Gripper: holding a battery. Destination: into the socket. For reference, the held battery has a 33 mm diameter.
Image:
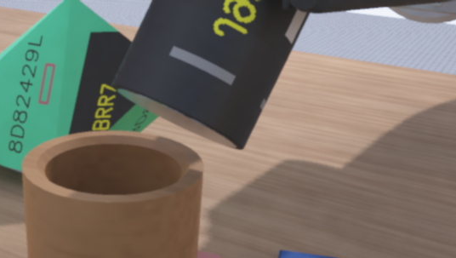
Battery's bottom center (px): (176, 119)
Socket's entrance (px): (113, 161)
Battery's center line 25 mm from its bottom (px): (225, 18)
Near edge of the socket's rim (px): (109, 191)
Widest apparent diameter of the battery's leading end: 147 px
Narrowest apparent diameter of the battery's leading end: 13 px
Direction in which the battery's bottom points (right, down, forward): [-0.44, 0.90, 0.04]
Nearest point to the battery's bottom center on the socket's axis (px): (113, 103)
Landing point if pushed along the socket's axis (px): (173, 180)
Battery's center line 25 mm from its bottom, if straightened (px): (182, 5)

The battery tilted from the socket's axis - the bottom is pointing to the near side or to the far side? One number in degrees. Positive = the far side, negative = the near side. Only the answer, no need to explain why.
-23

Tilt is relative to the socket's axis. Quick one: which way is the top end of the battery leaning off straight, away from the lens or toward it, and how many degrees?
Away from the lens, 23°

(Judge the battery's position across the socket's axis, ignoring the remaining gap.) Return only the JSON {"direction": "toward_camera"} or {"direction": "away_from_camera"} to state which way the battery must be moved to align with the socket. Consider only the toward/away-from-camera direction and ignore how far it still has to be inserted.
{"direction": "away_from_camera"}

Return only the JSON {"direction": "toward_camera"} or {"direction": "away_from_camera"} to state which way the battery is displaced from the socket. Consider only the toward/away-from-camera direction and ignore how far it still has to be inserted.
{"direction": "toward_camera"}

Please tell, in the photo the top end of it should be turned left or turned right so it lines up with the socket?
left

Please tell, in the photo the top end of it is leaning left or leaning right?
right
